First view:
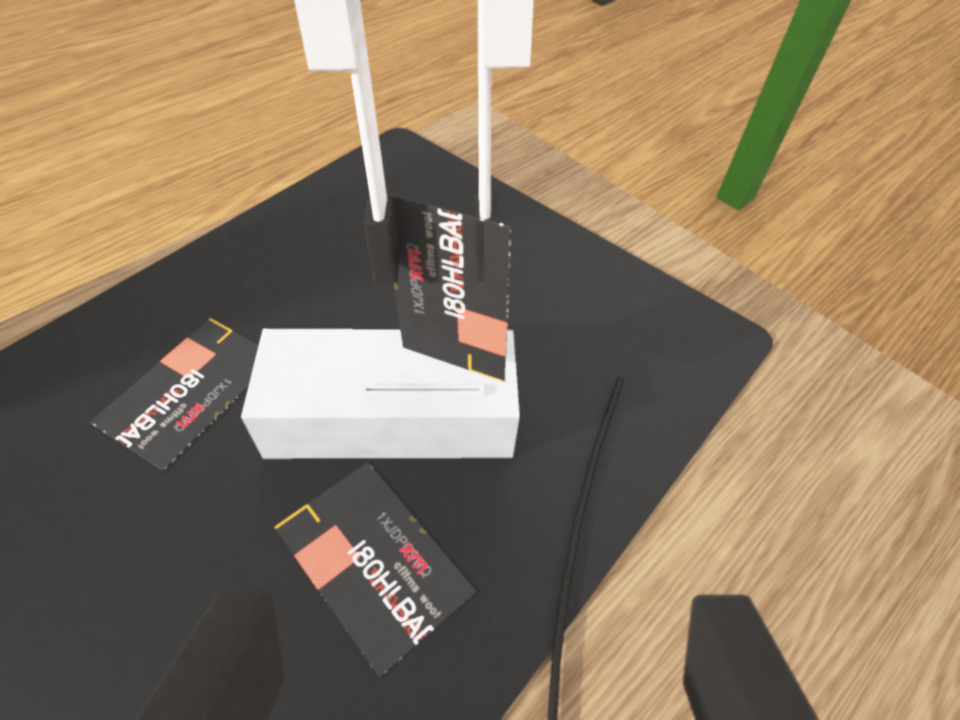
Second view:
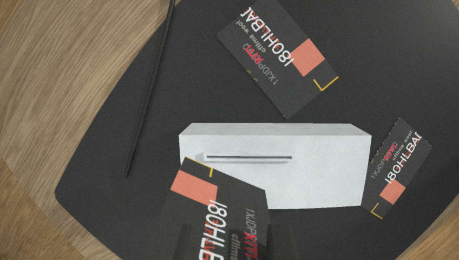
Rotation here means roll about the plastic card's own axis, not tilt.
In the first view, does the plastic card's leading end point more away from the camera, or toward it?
away
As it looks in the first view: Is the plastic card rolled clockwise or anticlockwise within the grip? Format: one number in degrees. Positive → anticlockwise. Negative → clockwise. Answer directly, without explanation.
-26
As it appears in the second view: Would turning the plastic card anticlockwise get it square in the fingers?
yes
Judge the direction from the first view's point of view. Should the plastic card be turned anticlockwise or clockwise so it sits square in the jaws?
anticlockwise
